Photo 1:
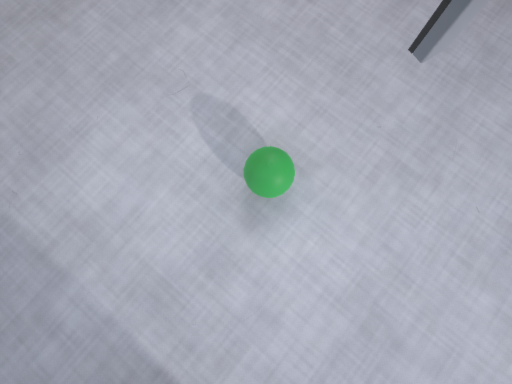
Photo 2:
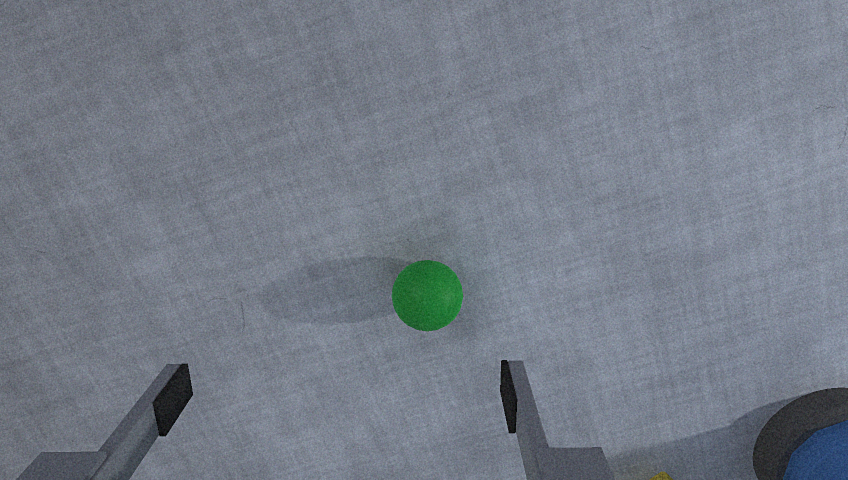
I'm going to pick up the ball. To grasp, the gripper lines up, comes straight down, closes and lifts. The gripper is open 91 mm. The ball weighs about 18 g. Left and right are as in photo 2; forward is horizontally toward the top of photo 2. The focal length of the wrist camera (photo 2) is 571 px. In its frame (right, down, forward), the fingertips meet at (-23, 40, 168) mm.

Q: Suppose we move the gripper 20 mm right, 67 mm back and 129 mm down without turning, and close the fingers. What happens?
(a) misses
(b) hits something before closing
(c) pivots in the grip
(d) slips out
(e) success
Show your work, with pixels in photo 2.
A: Open fingertips: (336, 351) and (502, 349)
Their height above the table: 25 mm
Way in: clear.
Between the pads: nothing. They close 6 mm to the side of it.
Answer: a
